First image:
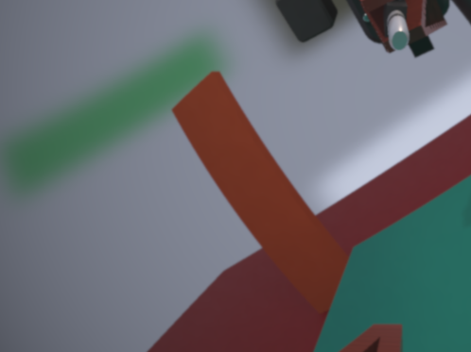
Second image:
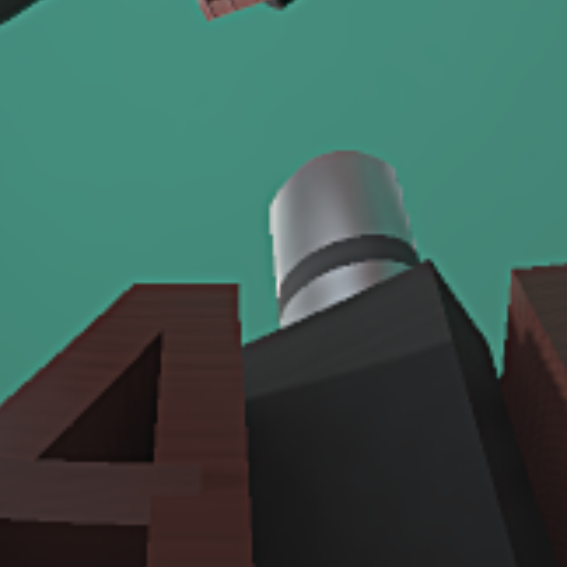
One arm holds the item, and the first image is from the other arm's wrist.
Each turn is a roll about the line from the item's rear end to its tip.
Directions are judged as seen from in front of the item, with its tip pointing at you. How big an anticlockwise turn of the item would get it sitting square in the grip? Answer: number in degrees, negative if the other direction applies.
30
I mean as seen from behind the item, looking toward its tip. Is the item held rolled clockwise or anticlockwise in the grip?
Anticlockwise
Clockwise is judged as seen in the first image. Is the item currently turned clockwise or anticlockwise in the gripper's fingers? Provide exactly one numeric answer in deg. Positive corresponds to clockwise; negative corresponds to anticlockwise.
30
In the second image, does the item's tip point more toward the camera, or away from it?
Away
